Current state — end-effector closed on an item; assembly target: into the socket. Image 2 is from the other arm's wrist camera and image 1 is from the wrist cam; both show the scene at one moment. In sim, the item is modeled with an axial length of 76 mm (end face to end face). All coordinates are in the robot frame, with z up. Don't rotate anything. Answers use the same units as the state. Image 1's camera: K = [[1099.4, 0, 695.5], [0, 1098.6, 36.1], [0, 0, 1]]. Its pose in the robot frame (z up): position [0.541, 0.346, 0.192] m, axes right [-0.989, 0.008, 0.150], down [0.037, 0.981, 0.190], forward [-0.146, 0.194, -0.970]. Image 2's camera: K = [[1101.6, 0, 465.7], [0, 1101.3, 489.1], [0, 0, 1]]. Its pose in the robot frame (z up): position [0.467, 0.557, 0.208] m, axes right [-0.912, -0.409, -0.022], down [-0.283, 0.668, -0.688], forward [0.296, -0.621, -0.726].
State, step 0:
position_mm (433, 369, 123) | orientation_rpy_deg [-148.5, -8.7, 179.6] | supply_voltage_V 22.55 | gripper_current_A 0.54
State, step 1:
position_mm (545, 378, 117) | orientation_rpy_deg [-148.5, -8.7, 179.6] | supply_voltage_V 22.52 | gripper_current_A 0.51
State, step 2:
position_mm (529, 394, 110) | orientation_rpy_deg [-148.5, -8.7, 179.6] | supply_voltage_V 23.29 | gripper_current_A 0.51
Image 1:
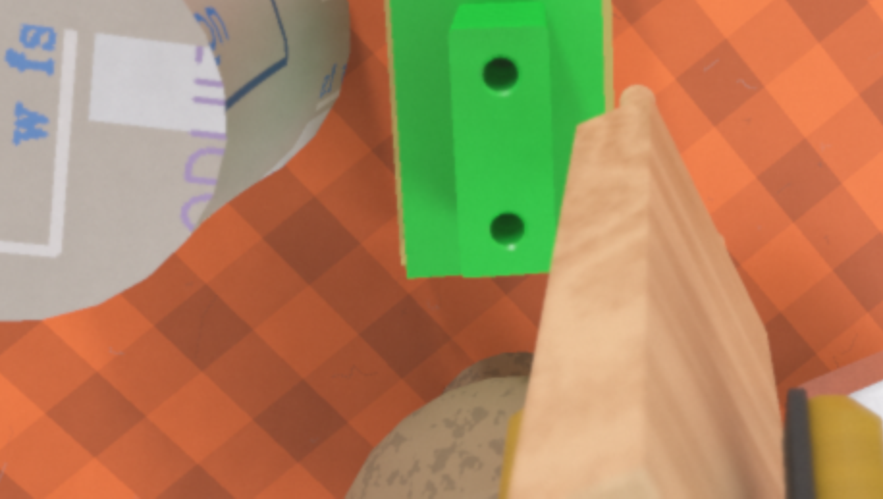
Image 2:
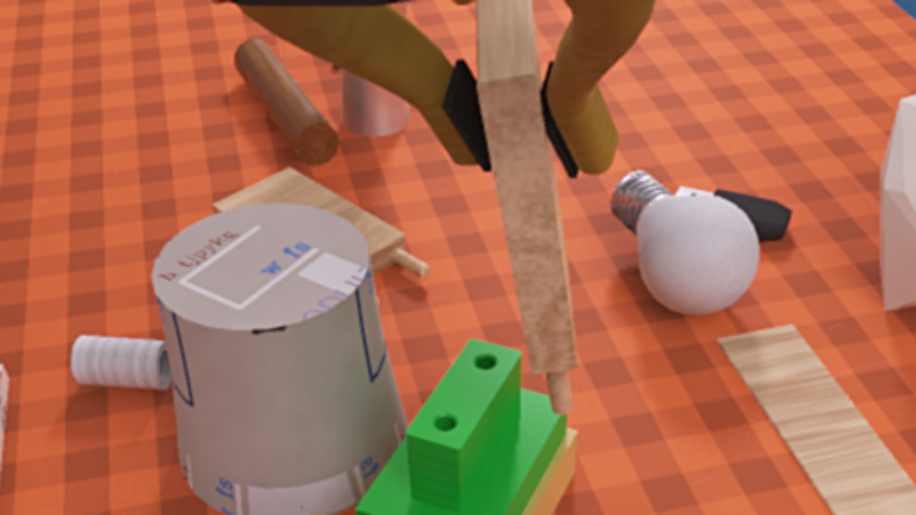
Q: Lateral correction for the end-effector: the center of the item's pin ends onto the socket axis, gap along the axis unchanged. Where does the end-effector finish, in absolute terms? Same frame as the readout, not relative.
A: (551, 394, 110)
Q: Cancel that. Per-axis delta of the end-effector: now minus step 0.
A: (96, 25, -13)
